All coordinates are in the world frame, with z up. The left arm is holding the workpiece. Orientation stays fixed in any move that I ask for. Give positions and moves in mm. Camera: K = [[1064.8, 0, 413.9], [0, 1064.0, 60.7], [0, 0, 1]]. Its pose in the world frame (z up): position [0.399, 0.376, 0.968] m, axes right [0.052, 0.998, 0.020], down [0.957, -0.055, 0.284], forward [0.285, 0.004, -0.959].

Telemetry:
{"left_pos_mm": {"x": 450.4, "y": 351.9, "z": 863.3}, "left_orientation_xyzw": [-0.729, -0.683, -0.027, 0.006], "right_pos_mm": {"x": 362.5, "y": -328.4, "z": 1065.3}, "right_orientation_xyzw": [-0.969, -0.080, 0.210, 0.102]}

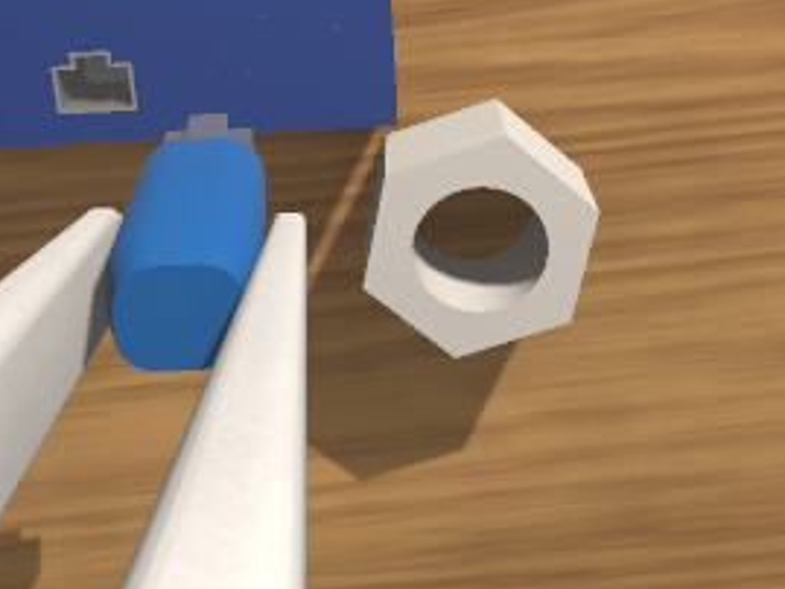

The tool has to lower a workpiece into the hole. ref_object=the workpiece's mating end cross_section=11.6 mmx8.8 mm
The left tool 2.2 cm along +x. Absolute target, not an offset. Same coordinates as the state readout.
{"x": 472.4, "y": 351.9, "z": 863.3}
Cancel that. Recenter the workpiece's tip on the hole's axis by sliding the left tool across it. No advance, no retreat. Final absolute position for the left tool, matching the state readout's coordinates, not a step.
{"x": 450.4, "y": 327.0, "z": 863.3}
